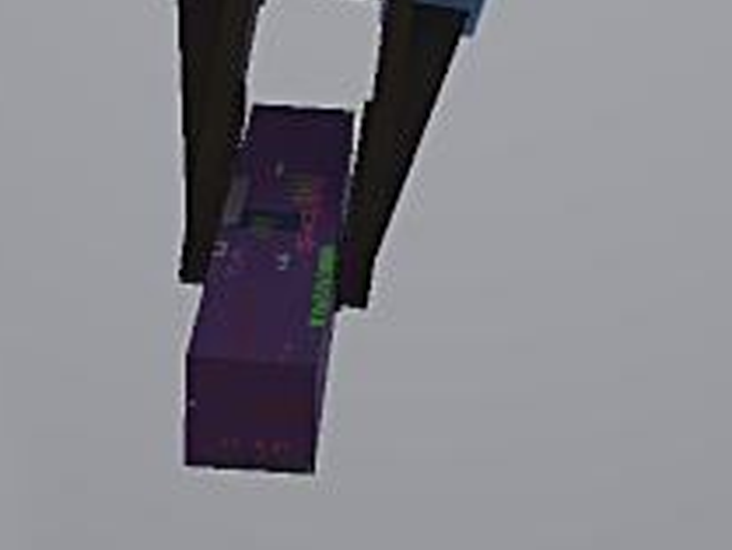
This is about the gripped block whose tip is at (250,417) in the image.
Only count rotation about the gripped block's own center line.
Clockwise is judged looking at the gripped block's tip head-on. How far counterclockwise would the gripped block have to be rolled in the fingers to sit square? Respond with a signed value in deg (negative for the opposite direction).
-5
